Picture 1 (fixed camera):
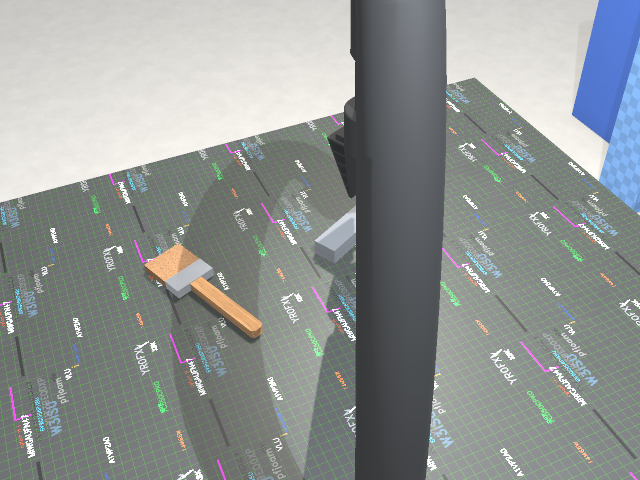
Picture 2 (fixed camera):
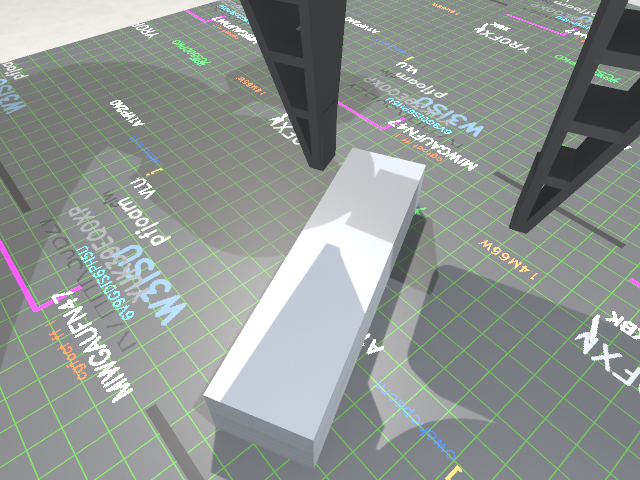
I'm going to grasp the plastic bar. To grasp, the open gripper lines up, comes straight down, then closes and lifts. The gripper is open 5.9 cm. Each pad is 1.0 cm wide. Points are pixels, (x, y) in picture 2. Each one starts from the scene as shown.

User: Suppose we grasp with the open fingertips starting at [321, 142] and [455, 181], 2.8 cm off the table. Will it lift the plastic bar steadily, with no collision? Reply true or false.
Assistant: false

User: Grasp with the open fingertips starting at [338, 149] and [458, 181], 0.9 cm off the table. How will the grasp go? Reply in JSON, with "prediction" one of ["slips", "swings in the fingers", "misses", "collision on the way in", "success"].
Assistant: {"prediction": "misses"}

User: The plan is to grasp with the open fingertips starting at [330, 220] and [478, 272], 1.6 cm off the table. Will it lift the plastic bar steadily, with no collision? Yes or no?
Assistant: No
